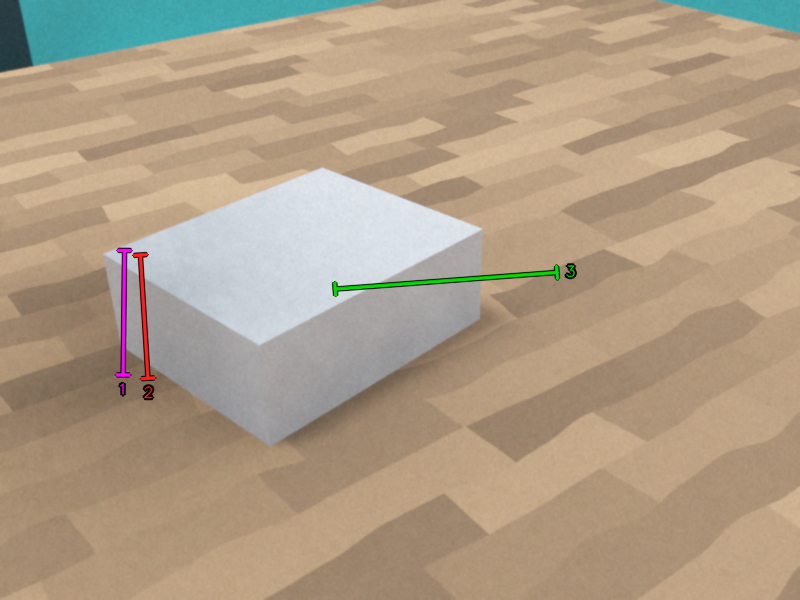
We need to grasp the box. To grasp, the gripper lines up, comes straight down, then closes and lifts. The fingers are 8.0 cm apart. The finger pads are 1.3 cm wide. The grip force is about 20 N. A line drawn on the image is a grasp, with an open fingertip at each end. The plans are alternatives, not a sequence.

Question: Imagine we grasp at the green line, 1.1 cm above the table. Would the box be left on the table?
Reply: Yes

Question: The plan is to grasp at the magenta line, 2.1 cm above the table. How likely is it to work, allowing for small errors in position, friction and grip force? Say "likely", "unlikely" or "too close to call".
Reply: unlikely

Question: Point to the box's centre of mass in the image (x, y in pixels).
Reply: (299, 288)
